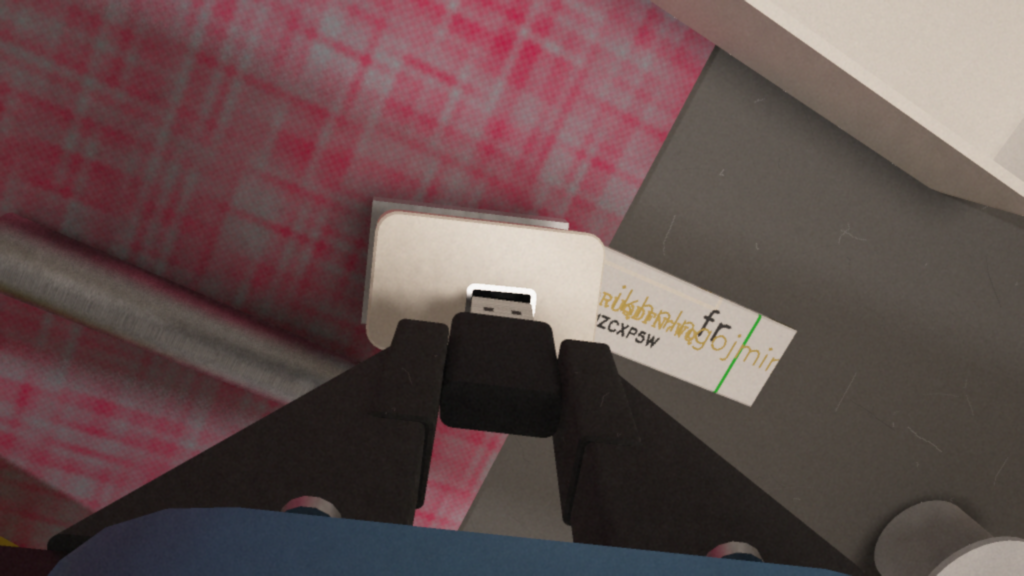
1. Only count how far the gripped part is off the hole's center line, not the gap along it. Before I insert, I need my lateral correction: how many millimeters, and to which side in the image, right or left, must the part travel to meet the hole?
1.2 mm, right
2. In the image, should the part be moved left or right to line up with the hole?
Right
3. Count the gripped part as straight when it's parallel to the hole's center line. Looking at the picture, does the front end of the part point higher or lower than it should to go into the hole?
higher
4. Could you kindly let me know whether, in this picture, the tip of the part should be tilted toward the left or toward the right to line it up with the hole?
The tip should be tilted toward the left.
